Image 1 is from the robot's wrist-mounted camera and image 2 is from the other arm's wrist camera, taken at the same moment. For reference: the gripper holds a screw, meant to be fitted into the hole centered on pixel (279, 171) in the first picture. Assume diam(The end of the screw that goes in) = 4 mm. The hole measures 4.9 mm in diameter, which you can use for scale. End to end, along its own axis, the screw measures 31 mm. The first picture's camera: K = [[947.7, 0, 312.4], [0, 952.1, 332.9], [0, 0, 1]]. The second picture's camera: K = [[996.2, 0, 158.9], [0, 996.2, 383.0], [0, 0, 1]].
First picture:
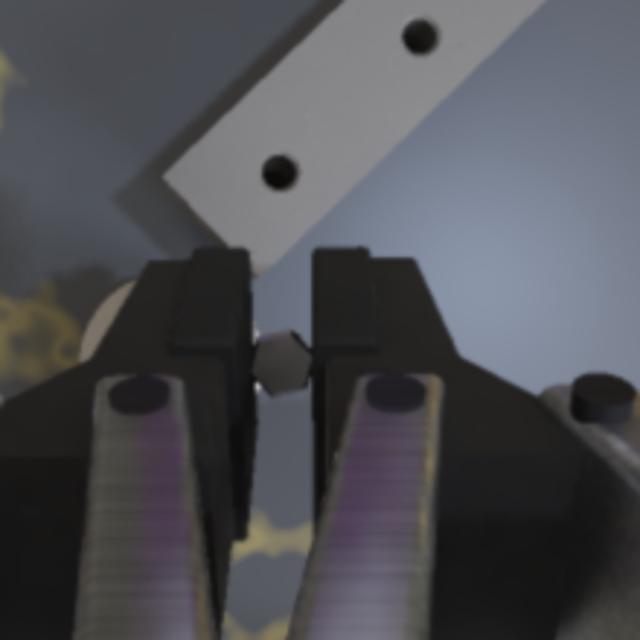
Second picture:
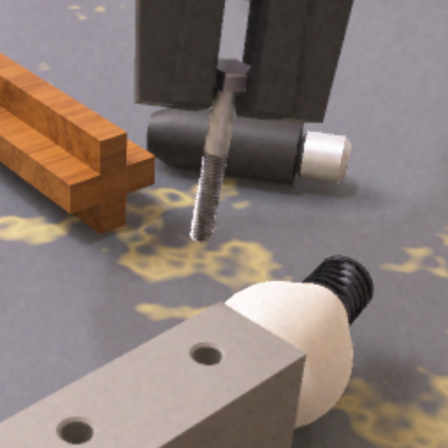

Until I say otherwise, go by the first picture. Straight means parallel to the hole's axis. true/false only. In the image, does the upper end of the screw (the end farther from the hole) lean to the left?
true

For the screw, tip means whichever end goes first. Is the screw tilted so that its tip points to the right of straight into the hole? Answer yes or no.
yes

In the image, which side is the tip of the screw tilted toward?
Right

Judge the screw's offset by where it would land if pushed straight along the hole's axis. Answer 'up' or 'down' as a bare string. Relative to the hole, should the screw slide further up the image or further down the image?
up

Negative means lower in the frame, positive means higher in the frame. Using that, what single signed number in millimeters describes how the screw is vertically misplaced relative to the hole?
-23.4 mm

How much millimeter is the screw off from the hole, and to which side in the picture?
0.9 mm to the right
